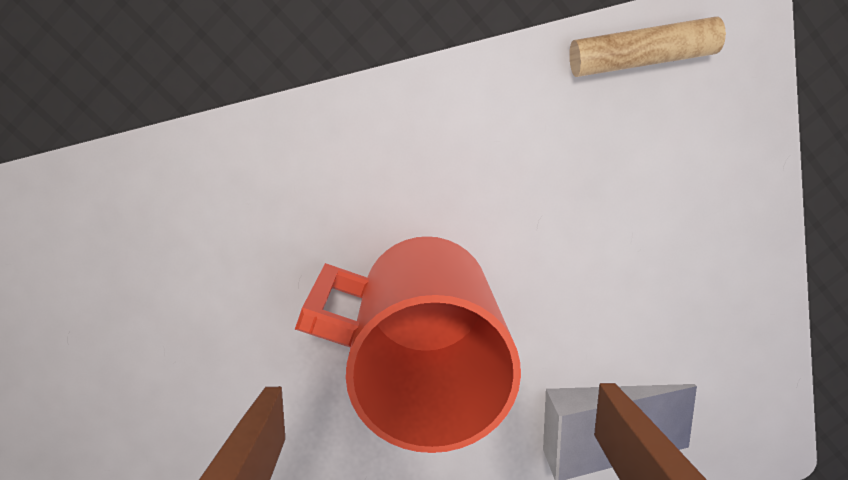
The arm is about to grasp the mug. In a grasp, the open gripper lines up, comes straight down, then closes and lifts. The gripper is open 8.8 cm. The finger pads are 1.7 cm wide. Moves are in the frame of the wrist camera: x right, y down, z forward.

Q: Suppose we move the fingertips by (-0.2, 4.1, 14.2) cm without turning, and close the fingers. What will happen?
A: It slips out as the fingers close.

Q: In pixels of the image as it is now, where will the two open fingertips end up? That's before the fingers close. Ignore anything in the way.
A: (350, 401) and (508, 400)

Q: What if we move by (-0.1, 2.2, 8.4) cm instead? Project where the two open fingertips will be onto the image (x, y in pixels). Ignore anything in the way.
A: (334, 399) and (532, 397)

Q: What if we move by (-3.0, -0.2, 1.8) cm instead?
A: (204, 387) and (484, 384)

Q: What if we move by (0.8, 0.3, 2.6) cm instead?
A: (329, 395) and (593, 392)

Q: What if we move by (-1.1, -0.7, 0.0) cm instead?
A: (245, 389) and (559, 386)

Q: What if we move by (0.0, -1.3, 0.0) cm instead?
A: (283, 367) and (596, 364)

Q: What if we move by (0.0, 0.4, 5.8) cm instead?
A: (324, 374) and (547, 372)

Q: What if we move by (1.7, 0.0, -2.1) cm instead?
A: (330, 442) and (694, 438)

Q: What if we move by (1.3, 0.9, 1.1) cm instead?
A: (337, 430) and (628, 427)
